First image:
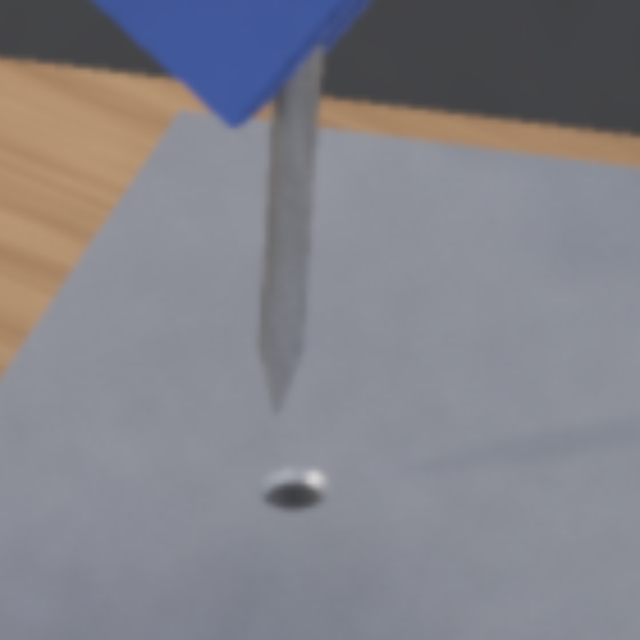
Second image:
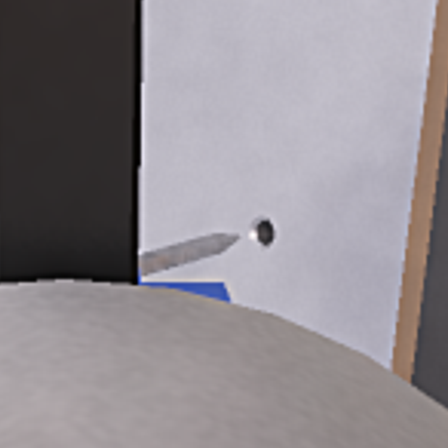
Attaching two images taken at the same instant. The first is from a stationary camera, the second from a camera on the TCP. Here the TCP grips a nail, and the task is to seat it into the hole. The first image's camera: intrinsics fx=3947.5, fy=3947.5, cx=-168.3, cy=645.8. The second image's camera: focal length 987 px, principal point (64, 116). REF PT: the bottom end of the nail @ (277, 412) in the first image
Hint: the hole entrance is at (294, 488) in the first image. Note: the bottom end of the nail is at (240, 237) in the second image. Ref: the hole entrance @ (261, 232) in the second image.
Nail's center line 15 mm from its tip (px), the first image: (288, 223)
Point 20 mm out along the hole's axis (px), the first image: (290, 259)
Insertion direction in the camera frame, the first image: [0.08, 0.80, 0.59]
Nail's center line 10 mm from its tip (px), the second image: (193, 250)
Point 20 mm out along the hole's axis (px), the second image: (173, 237)
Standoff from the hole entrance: 6.5 mm
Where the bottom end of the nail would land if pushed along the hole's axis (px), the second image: (267, 235)
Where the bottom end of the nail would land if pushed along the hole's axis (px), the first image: (278, 485)

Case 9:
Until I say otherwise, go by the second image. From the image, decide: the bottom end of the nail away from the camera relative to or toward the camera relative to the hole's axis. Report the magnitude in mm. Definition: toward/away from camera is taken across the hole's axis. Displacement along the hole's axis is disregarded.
1.2 mm toward

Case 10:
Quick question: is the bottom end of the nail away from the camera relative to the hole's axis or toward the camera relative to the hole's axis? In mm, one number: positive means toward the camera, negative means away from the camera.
1.2

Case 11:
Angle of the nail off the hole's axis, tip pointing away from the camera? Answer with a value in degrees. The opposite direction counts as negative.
-4

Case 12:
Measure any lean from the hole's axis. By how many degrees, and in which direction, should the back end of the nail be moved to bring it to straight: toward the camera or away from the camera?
4°, toward the camera

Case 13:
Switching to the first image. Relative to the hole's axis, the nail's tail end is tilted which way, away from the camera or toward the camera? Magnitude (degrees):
9 degrees away

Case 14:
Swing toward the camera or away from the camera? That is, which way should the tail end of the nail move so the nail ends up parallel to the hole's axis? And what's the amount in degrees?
9 degrees toward
